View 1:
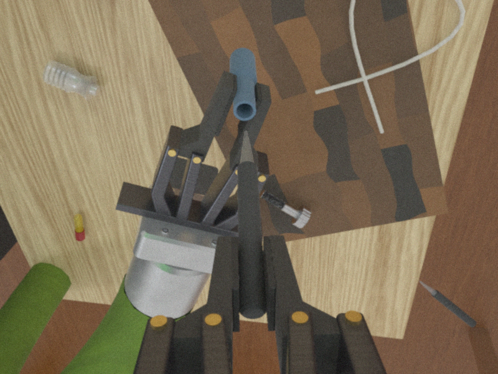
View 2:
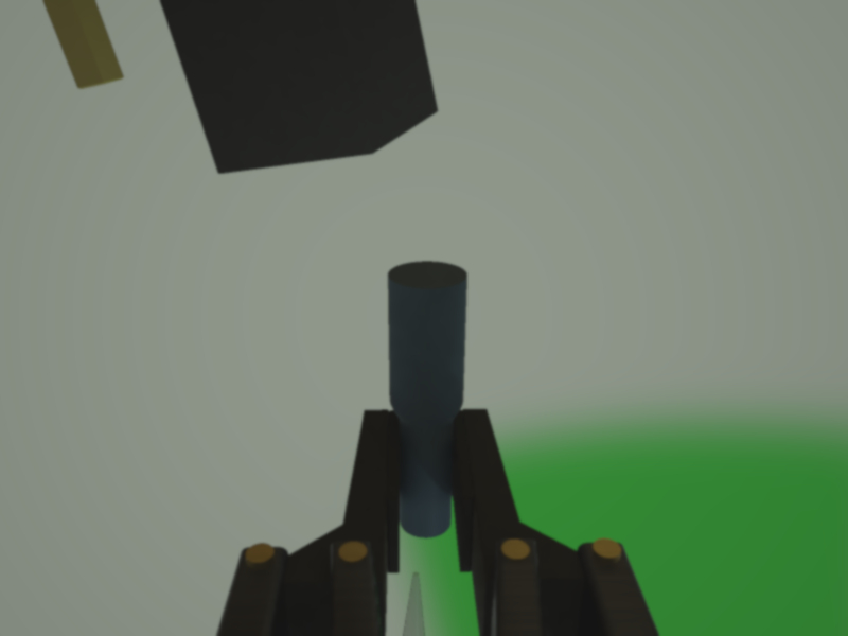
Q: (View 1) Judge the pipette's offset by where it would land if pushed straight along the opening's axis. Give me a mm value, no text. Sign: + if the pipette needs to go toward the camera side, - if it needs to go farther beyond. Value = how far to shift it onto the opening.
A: 5.5

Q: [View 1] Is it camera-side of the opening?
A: No.

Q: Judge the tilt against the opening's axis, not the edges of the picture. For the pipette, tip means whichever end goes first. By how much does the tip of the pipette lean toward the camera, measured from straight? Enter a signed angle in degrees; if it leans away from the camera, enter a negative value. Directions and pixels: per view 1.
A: 4°

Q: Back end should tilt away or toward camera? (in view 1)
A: toward

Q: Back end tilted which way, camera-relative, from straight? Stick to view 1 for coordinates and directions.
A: Away from the camera.
